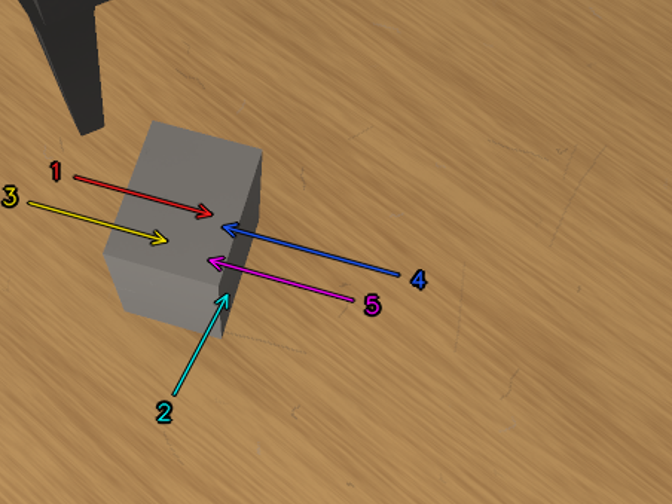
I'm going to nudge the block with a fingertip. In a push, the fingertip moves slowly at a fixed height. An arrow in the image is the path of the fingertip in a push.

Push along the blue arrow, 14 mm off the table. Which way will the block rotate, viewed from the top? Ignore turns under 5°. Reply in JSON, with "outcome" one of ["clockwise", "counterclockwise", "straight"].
{"outcome": "counterclockwise"}
